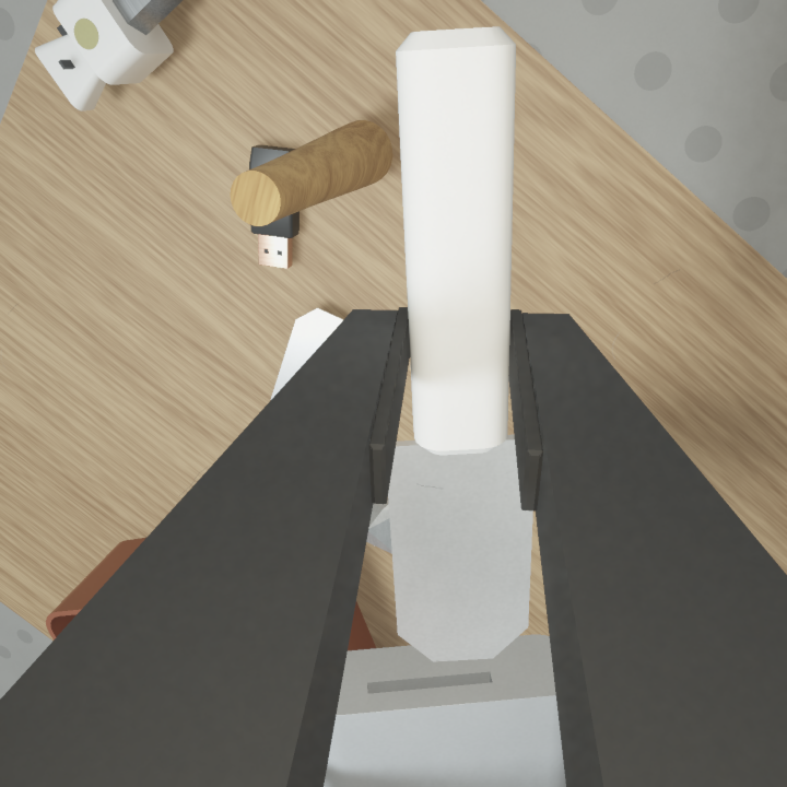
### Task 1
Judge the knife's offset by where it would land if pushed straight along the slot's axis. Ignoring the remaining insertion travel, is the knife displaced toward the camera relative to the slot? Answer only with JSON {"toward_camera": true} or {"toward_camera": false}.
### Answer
{"toward_camera": true}
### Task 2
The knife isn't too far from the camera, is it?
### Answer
No, it isn't.
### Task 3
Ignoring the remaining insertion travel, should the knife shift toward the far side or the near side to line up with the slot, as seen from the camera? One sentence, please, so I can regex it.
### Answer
It should shift toward the far side.
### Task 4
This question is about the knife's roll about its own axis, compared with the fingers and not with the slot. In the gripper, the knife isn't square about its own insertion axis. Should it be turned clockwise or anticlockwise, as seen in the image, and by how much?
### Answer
clockwise, 7°
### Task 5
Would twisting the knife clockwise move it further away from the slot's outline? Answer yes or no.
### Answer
Yes
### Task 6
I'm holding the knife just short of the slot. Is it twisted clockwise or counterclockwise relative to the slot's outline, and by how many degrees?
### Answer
Clockwise, 3 degrees.
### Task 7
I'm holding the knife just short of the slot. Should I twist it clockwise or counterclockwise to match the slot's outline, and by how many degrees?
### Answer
Counterclockwise, 3 degrees.
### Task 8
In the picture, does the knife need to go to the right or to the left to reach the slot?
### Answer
It needs to go to the left.
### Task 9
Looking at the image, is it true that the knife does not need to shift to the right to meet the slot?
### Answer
Yes
